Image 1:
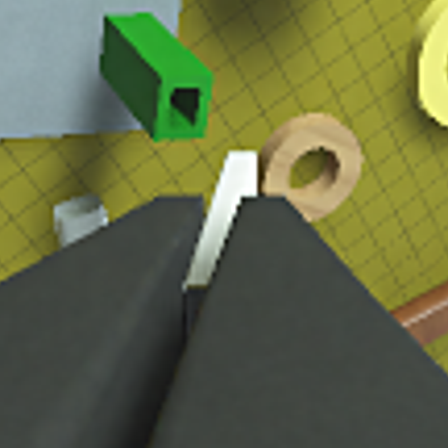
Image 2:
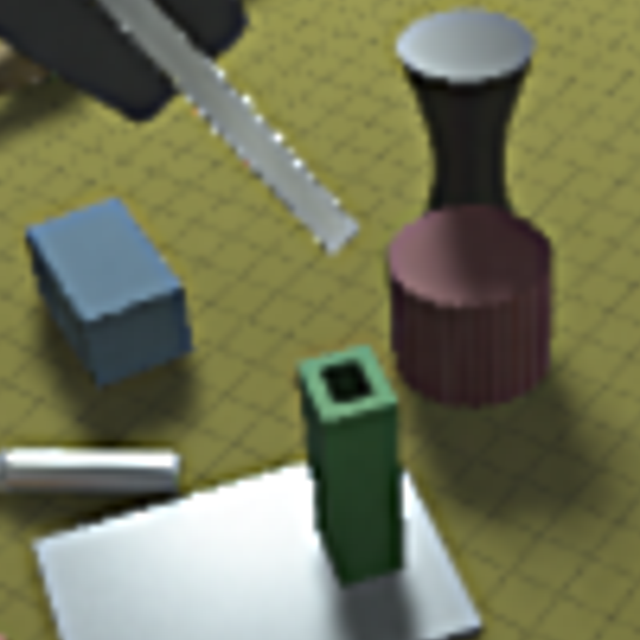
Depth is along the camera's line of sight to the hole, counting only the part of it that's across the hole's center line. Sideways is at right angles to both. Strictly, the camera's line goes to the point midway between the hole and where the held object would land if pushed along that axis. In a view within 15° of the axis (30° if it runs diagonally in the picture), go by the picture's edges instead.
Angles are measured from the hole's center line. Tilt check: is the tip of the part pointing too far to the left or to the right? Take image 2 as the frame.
right
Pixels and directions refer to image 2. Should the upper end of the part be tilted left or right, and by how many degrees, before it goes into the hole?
Right, 32 degrees
